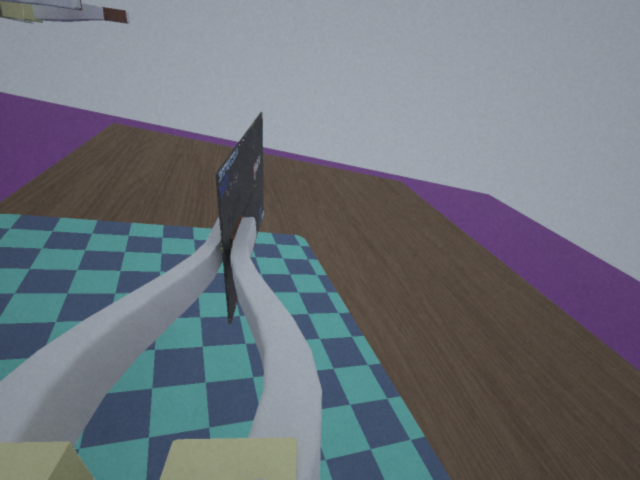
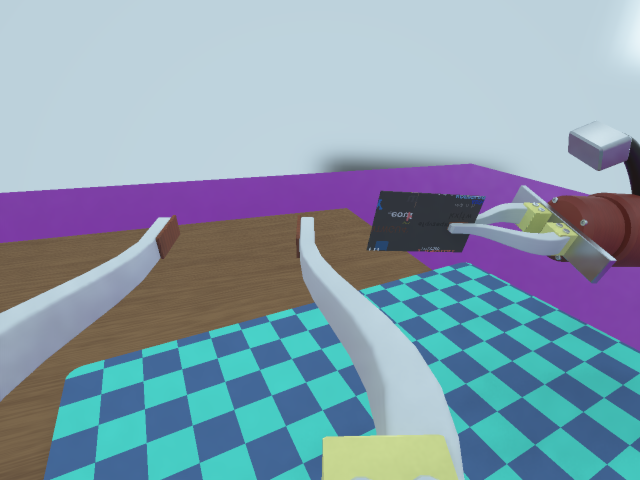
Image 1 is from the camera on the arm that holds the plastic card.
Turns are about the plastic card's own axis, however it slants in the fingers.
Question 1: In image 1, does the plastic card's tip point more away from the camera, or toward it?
Away

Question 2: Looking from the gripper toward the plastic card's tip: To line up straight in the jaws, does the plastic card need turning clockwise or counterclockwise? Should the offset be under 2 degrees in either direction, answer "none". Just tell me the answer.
Counterclockwise
